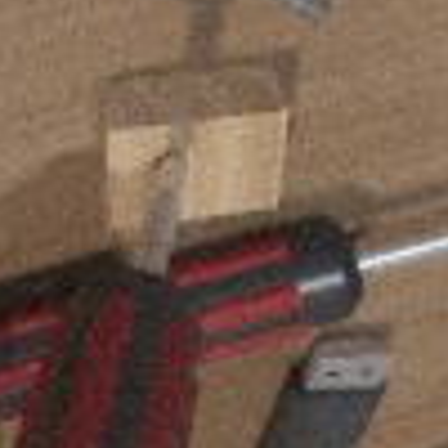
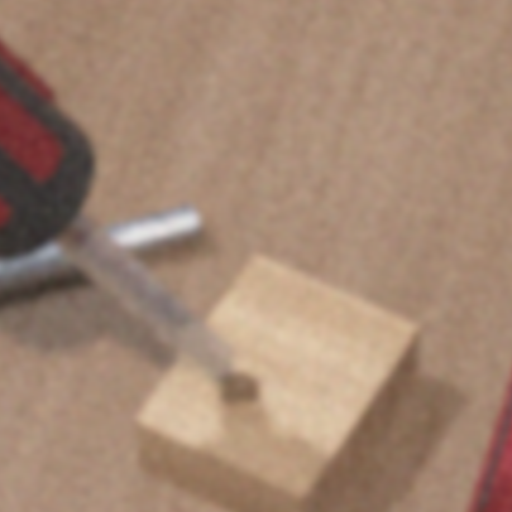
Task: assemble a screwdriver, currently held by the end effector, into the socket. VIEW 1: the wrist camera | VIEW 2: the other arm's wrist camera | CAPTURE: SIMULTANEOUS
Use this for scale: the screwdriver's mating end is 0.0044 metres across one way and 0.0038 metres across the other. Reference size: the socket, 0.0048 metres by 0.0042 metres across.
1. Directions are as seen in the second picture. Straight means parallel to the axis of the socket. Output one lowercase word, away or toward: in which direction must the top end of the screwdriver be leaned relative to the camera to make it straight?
away

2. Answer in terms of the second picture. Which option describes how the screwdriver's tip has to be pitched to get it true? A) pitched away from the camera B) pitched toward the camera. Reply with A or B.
B
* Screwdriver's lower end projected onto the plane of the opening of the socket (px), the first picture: (170, 150)
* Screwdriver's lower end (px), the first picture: (174, 166)
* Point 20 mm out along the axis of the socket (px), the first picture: (200, 274)
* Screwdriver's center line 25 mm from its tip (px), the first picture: (150, 263)
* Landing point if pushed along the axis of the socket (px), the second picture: (220, 380)
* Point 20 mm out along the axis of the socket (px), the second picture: (232, 272)

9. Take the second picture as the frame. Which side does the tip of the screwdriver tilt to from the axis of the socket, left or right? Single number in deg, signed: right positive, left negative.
26

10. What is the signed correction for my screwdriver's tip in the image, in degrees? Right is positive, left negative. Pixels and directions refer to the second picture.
-26°
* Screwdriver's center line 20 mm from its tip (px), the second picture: (123, 276)
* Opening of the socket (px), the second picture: (241, 390)

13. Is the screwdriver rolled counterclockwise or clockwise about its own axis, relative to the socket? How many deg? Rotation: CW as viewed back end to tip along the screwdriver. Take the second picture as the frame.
Hard to tell from this view: somewhere between 16° clockwise and 16° counterclockwise. A closer look or another angle would help.

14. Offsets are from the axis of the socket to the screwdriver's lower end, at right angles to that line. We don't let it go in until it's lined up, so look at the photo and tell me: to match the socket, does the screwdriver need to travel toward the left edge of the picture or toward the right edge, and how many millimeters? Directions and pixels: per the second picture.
Toward the right edge, 2 mm

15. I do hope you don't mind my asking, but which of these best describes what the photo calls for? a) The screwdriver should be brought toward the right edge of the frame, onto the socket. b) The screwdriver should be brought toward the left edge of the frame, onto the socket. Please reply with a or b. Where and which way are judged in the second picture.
a

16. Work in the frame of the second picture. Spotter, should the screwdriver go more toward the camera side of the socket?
Yes

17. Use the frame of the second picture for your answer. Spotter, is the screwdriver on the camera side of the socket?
No
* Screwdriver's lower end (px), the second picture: (219, 362)
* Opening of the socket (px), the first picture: (169, 163)
